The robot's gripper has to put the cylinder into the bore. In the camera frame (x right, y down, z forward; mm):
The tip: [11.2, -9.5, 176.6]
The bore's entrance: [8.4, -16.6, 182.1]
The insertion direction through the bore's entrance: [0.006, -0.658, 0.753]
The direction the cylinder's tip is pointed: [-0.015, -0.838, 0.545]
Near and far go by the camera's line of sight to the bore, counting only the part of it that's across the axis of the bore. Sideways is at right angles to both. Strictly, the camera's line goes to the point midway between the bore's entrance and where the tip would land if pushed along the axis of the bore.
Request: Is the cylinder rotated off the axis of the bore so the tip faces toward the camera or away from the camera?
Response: Toward
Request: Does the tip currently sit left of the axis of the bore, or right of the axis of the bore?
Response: Right
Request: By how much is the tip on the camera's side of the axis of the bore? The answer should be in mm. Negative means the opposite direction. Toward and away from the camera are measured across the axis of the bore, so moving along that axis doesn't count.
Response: -2.0
